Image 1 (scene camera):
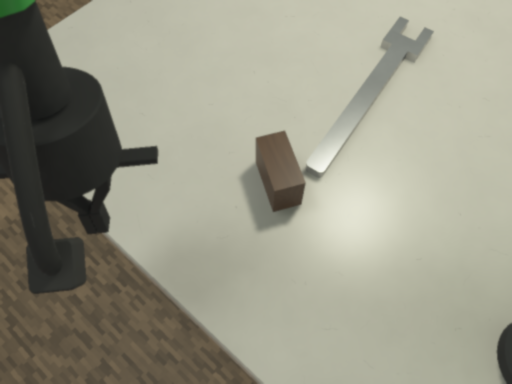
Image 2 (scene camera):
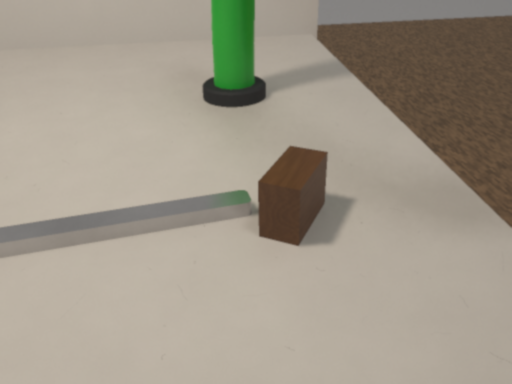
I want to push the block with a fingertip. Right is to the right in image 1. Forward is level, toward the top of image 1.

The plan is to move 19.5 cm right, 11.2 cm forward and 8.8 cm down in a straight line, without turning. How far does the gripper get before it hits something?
About 17.2 cm
